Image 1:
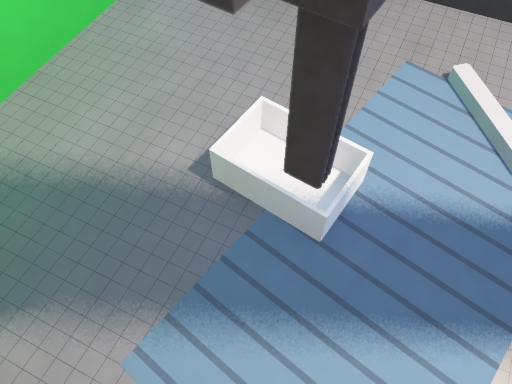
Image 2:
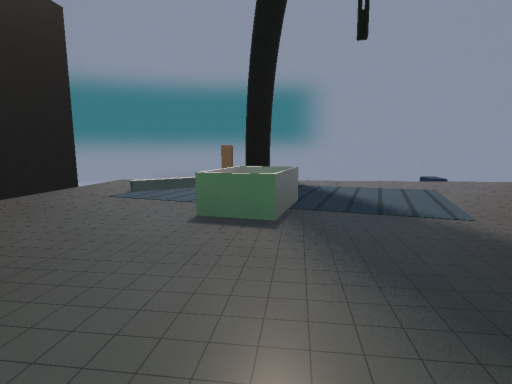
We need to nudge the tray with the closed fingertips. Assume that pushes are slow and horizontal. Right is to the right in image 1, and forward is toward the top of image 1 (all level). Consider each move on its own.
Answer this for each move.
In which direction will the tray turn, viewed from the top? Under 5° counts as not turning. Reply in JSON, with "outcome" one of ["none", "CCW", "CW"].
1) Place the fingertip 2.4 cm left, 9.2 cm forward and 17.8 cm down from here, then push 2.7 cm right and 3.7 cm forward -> {"outcome": "none"}
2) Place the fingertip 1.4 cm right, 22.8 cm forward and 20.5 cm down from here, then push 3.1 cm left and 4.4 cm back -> {"outcome": "CCW"}
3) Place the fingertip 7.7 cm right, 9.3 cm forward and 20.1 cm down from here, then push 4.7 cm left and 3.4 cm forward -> {"outcome": "none"}
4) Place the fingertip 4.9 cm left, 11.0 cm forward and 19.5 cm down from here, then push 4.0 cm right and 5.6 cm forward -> {"outcome": "CW"}
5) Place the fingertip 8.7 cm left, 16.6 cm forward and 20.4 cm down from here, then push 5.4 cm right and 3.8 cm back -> {"outcome": "CCW"}
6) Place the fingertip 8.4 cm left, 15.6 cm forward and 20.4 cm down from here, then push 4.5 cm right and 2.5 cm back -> {"outcome": "CCW"}
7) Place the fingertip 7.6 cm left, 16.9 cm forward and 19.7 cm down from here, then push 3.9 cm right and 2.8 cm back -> {"outcome": "CCW"}
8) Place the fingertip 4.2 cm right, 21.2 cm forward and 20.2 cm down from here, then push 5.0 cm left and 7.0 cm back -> {"outcome": "CCW"}
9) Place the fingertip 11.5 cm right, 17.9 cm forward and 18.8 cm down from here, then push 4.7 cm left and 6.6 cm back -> {"outcome": "CW"}
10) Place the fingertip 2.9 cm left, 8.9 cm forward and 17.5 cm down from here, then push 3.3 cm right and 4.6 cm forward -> {"outcome": "none"}
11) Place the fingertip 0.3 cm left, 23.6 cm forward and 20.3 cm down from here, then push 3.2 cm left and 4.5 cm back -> {"outcome": "CCW"}
